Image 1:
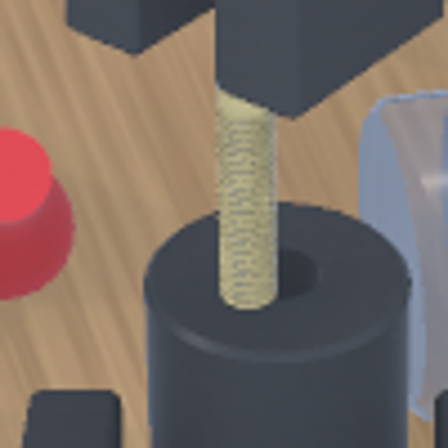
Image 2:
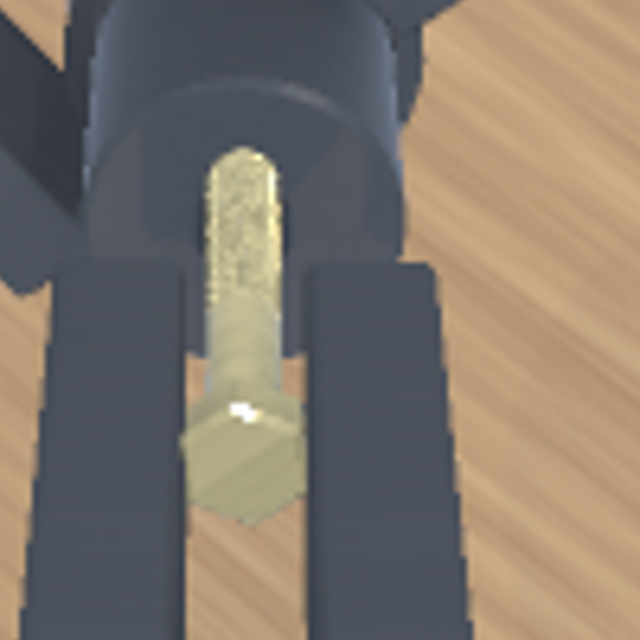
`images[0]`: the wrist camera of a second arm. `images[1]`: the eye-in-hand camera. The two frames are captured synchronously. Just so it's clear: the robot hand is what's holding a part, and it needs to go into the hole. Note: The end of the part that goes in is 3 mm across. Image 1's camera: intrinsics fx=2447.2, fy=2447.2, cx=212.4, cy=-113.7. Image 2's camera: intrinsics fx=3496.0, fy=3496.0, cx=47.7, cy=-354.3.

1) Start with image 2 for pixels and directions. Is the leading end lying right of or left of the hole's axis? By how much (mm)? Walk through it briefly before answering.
Leading end at x=243, y=179, hole at x=243, y=227
Gap along the axis ≈ 0.1 mm
Pushed straight in, it lands at x=243, y=178
Its miss has a component of 0.8 px right
Scale that way ≈ 23.53 px/mm
Offset = 0.8 / 23.53 = 0.0 mm
Answer: 0.0 mm

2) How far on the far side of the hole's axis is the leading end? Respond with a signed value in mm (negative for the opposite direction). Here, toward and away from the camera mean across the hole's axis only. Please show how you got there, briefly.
Image 2: leading end at x=243, y=179, hole at x=243, y=227
Image 1: leading end at x=248, y=293, hole at x=277, y=273
Let g be the gap along the axis, d the offset away from image 2's camera, and s the offset to the right in image 2
s ≈ 0.0 mm
In image 2 it looks -2.0 mm out along the axis: 0.5 g + 0.87 d = -2.0
In image 1 it looks -1.0 mm out along the axis: 0.81 g + 0.46 d + 0.36 s = -1.0
Solving: g = 0.1 mm, d = -2.4 mm
Answer: -2.4
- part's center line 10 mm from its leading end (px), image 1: x=246, y=127
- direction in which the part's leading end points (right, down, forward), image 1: [0.02, 0.89, 0.45]
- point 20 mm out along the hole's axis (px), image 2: x=243, y=497
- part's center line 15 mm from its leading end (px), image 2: x=244, y=371
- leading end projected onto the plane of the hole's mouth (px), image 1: x=248, y=294

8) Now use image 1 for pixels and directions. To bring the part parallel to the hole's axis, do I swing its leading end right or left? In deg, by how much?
0 deg
